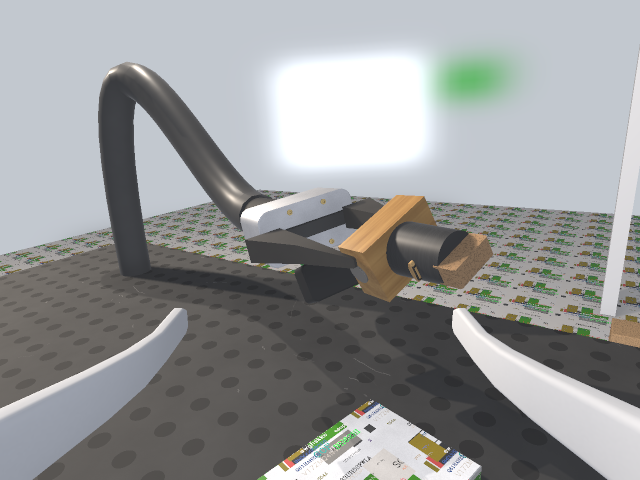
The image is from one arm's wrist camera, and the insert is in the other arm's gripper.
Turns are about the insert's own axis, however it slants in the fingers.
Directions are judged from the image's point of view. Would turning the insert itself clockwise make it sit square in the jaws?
yes

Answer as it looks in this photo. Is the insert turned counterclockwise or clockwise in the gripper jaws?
counterclockwise
